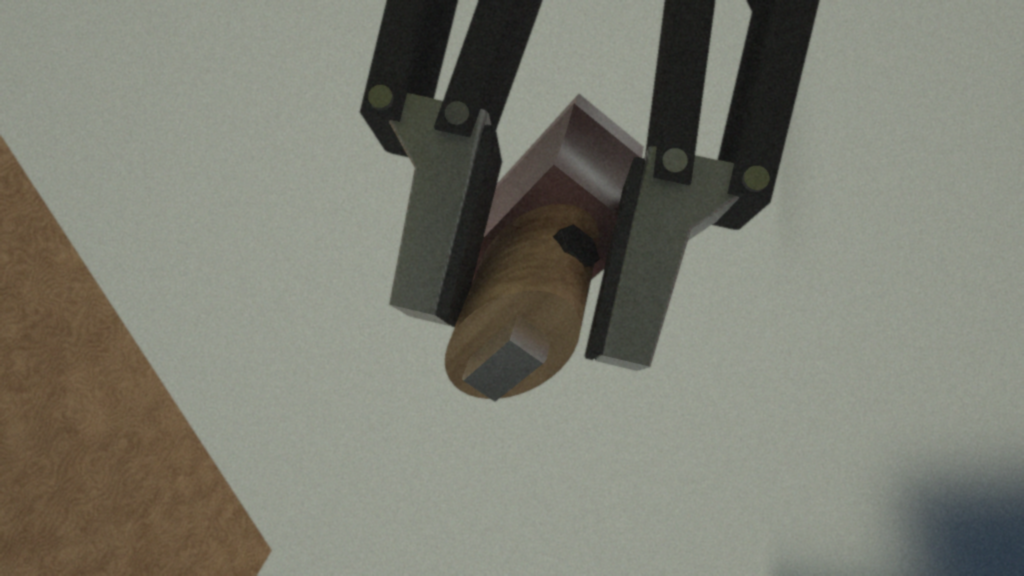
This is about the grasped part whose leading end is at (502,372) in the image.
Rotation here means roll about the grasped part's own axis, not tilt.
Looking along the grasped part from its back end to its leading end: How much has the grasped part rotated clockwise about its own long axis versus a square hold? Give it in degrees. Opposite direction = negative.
-29

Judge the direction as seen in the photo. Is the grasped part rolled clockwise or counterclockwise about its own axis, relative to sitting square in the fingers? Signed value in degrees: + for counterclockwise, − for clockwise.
-29

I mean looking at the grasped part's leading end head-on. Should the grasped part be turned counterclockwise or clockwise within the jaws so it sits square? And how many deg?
Counterclockwise, 29°

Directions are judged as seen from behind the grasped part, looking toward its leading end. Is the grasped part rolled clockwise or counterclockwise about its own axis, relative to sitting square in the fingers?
Counterclockwise
